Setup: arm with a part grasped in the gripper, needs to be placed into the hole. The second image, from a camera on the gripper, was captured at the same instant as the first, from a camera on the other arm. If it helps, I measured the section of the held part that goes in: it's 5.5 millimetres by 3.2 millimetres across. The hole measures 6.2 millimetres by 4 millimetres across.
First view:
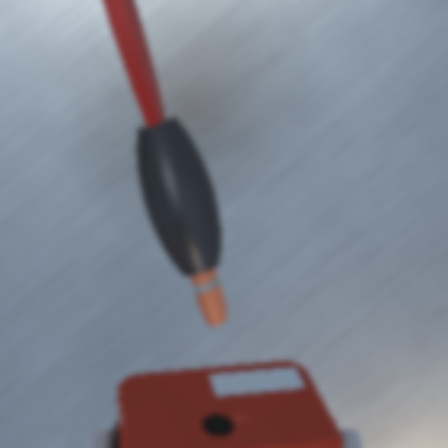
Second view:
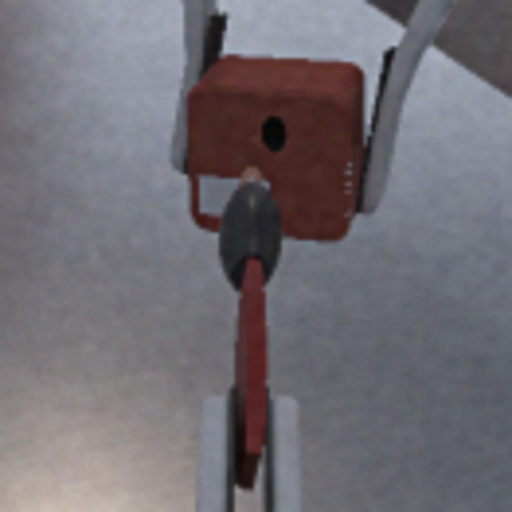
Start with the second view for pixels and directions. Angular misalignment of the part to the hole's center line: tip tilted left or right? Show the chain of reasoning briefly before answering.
Tip at (250, 177)
50 mm back along its center line: (250, 405)
If it were straight, that would be at (136, 355)
The difference has a component of 108.2 px right
At about 8.84 px/mm, that's 108.2 / 8.84 = 12.2 mm
Its back end leans asin(12.2 / 50) = 14° that way, so its tip points left
Answer: left
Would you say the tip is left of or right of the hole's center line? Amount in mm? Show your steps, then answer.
Tip at (250, 177), hole at (274, 134)
Gap along the axis ≈ 12.3 mm
Pushed straight in, it lands at (270, 146)
Its miss has a component of 4.0 px left
Scale that way ≈ 6.32 px/mm
Offset = 4.0 / 6.32 = 0.6 mm
Answer: left, 0.6 mm
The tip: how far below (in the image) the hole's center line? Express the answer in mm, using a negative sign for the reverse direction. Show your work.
Tip at (250, 177), hole at (274, 134)
Gap along the axis ≈ 12.3 mm
Pushed straight in, it lands at (270, 146)
Its miss has a component of 12.8 px down in the image
Scale that way ≈ 5.98 px/mm
Offset = 12.8 / 5.98 = 2.1 mm
Answer: +2.1
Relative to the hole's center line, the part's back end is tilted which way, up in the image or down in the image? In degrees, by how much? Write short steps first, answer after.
Tip at (250, 177)
50 mm back along its center line: (250, 405)
If it were straight, that would be at (136, 355)
The difference has a component of 44.1 px down in the image
At about 7.97 px/mm, that's 44.1 / 7.97 = 5.5 mm
Its back end leans asin(5.5 / 50) = 6° that way, so its tip points up in the image
Answer: down, 6 degrees
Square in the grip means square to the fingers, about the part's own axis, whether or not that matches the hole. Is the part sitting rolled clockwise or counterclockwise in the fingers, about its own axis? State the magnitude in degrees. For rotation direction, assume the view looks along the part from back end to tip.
Unclear from this view: somewhere between 28 degrees clockwise and 0 degrees. A closer look or another angle would help.
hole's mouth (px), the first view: (217, 425)
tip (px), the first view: (217, 320)
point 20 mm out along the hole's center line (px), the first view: (212, 265)
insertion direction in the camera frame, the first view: [0.03, 0.99, 0.17]
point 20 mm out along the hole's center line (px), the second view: (241, 185)
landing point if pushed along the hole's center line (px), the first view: (221, 416)
